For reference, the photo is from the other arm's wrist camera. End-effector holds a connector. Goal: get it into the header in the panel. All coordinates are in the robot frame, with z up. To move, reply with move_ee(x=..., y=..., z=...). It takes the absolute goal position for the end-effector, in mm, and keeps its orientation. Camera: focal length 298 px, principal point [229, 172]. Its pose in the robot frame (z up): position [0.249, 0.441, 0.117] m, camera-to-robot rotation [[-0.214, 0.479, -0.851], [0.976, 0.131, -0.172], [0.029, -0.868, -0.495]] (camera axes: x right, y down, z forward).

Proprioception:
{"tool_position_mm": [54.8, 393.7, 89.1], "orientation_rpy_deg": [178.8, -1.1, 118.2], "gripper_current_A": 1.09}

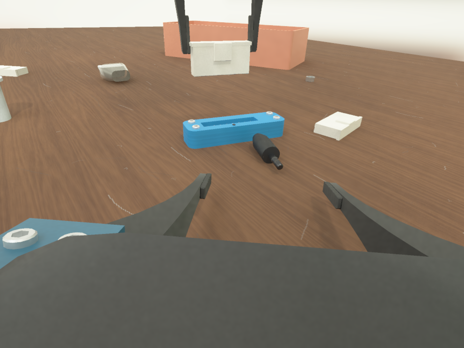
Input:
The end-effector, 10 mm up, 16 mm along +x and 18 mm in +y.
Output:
move_ee(x=70.8, y=411.7, z=99.1)

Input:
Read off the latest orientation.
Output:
[178.8, -1.1, 118.2]
